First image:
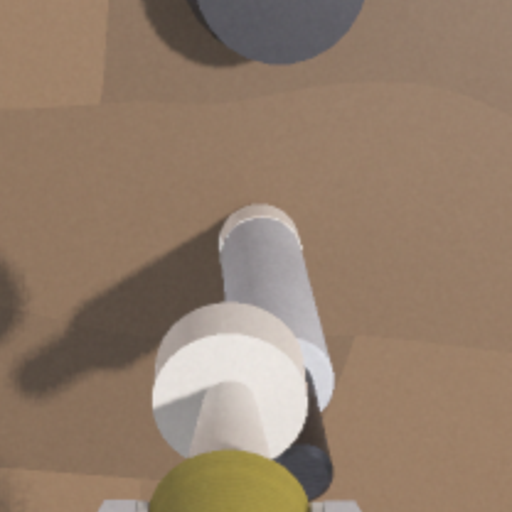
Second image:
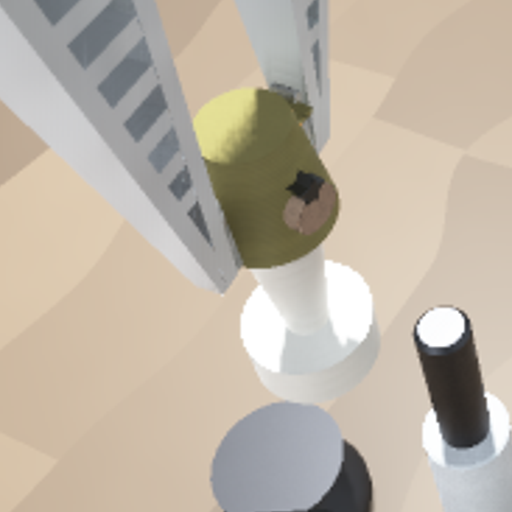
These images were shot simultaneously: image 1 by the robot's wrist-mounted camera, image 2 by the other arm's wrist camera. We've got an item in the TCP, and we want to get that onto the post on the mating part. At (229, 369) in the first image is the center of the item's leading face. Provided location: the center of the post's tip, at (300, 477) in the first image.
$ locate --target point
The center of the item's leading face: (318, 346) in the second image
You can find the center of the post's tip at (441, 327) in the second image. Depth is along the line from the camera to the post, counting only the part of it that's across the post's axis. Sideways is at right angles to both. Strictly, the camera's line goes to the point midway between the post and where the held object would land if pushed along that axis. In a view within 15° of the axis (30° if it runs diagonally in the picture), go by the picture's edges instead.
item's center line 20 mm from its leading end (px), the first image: (229, 443)
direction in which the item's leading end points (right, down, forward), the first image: [0.00, -0.55, 0.84]
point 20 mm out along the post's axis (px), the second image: (423, 252)
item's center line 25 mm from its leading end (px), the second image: (288, 260)
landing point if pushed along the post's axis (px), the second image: (319, 350)
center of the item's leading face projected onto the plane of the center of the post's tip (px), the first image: (229, 366)
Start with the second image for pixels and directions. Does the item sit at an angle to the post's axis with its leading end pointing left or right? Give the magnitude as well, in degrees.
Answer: 2 degrees left
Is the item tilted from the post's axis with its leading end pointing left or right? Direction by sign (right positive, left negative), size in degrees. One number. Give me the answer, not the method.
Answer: -2
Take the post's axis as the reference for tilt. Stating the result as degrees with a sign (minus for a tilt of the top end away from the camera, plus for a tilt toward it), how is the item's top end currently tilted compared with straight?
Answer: +5°
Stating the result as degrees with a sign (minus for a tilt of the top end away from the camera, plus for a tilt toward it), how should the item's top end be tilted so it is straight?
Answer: -5°
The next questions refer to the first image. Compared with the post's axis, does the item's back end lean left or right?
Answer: left
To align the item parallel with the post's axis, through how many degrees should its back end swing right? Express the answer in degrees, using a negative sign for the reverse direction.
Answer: 3
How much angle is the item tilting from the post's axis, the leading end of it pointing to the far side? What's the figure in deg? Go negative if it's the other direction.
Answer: -4
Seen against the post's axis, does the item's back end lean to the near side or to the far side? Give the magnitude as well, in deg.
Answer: 4 degrees to the far side
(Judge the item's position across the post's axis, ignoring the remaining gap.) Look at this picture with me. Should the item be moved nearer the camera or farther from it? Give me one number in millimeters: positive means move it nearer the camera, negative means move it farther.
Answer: -18.5 mm
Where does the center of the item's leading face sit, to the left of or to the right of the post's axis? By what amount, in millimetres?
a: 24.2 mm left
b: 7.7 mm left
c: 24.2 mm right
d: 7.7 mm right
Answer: b
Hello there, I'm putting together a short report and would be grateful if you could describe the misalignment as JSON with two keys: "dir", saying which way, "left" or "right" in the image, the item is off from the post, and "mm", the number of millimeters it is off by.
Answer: {"dir": "left", "mm": 7.7}
